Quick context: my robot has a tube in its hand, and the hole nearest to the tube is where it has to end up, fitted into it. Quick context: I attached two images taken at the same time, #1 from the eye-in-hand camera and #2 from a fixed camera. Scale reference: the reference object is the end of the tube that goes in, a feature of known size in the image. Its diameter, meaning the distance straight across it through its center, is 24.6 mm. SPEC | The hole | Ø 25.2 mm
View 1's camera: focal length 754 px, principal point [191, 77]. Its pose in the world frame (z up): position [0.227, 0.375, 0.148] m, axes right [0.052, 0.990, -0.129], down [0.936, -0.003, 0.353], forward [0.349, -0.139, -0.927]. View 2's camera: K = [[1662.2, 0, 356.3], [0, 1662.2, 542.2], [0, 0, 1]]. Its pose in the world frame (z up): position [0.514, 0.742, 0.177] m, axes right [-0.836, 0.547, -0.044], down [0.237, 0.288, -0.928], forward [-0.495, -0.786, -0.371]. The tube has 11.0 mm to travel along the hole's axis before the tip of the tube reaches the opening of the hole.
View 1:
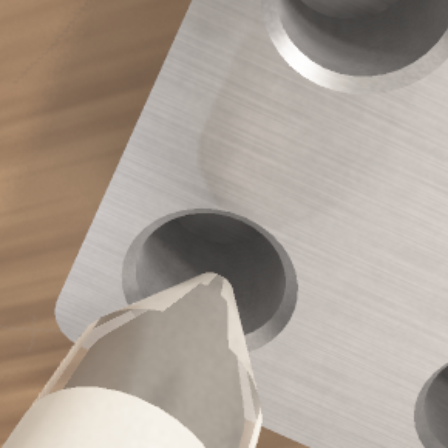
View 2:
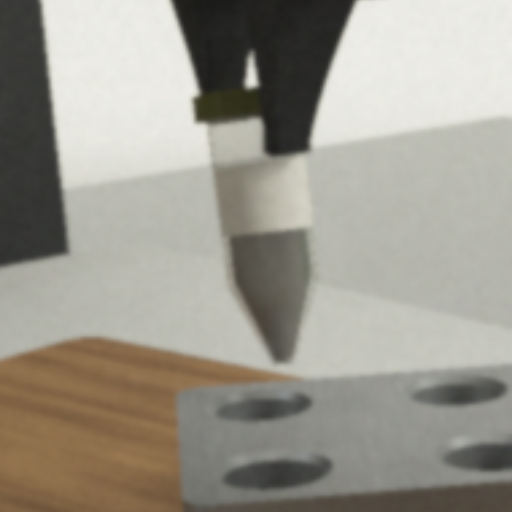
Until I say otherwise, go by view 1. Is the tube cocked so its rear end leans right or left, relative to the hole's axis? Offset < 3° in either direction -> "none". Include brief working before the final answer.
Tip at [213, 290]
20 mm back along its center line: [168, 383]
If it were straight, that would be at [196, 391]
The difference has a component of 29.3 px left
At about 8.14 px/mm, that's 29.3 / 8.14 = 3.6 mm
Its rear end leans asin(3.6 / 20) = 10° that way, so its tip points right
Final answer: left
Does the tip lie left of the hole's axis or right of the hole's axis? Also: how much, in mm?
right, 0.9 mm
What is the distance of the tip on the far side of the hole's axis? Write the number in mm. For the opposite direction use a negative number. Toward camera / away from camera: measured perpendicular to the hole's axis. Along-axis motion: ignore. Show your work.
View 1: tip at [213, 290], hole at [208, 286]
View 2: tip at [283, 362], hole at [259, 404]
Let g be the gap along the axis, d the offset away from view 1's camera, and s the offset to the right in view 1
s ≈ 0.9 mm
In view 1 it looks 0.5 mm out along the axis: 0.6 g + 0.8 d = 0.5
In view 2 it looks 11.0 mm out along the axis: 0.96 g - 0.09 d - 0.28 s = 11.0
Solving: g = 11.0 mm, d = -7.6 mm
Final answer: -7.6
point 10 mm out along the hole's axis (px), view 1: [201, 326]
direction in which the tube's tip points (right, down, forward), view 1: [0.30, -0.32, 0.90]
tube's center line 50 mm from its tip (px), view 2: [260, 175]
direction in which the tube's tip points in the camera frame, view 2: [0.12, 0.97, 0.21]
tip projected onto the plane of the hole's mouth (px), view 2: [286, 401]
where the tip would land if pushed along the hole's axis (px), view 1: [220, 248]
